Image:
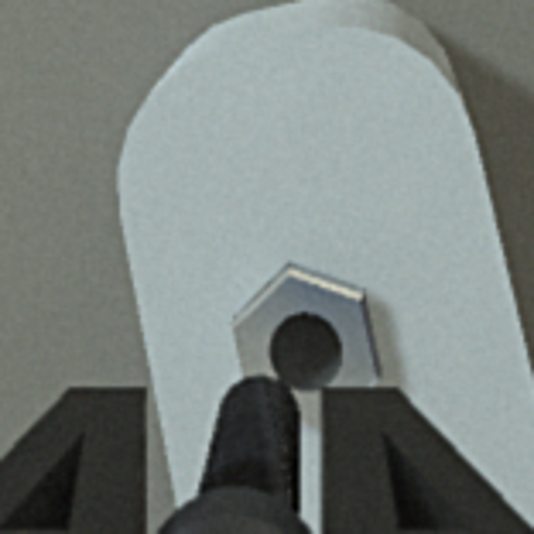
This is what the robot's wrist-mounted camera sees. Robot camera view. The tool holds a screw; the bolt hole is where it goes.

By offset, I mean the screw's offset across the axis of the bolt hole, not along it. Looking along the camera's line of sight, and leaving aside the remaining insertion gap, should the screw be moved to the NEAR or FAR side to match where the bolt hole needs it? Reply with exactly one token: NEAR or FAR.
FAR

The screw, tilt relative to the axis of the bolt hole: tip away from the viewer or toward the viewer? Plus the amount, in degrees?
away, 7°

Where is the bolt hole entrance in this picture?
x=305, y=352

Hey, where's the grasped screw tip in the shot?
x=259, y=420

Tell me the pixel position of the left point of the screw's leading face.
x=218, y=411

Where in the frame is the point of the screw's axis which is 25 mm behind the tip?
x=245, y=522

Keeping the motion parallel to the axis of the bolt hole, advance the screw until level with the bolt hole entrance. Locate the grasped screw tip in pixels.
x=283, y=293

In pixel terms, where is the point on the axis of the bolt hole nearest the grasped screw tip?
x=287, y=497
